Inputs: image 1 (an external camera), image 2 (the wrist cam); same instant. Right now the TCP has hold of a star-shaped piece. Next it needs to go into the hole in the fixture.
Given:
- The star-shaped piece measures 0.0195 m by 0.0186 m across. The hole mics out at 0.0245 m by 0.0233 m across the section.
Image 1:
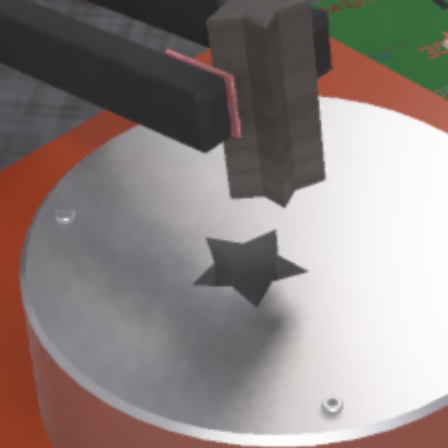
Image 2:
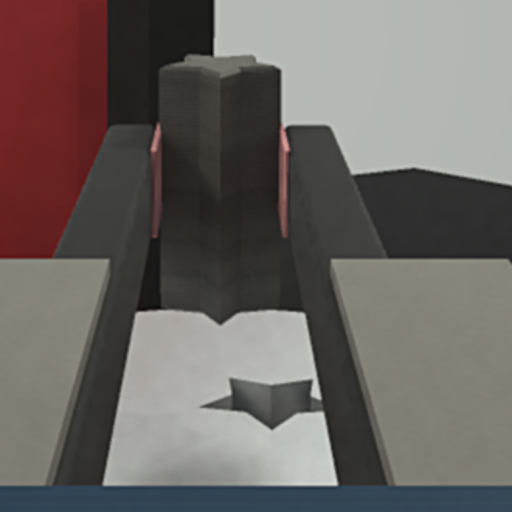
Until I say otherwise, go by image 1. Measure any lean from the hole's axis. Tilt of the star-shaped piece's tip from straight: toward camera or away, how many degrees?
Toward, 5°
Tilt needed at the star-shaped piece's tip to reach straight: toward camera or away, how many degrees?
Away, 5°
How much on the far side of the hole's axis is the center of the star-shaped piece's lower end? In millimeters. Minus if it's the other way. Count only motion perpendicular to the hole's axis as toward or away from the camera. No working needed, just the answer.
6.4
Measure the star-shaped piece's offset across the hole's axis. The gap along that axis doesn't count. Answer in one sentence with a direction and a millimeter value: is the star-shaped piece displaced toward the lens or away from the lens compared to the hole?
It is displaced 6.4 mm away from the lens.
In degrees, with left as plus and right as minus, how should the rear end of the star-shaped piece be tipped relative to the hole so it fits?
-5°
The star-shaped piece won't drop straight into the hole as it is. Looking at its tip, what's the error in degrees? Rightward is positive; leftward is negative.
+5°
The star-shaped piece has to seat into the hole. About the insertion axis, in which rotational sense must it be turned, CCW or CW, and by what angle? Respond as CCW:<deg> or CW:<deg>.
CW:2
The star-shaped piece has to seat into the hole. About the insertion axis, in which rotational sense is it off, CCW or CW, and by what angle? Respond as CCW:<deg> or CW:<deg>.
CCW:2
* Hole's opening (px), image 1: (247, 265)
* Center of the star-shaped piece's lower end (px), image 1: (275, 183)
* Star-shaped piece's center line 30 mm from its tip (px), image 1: (260, 52)
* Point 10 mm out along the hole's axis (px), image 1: (247, 228)
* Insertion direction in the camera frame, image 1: [0.06, 0.69, 0.72]
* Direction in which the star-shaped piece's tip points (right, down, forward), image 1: [0.14, 0.75, 0.65]
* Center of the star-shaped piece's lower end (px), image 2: (220, 303)
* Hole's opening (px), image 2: (271, 399)
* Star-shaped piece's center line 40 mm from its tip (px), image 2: (220, 69)
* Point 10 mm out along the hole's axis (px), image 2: (271, 341)
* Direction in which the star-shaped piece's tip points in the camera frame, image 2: [0.00, 0.99, 0.15]
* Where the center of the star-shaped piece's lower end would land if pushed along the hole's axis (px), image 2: (219, 400)
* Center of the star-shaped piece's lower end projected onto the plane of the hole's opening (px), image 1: (275, 244)
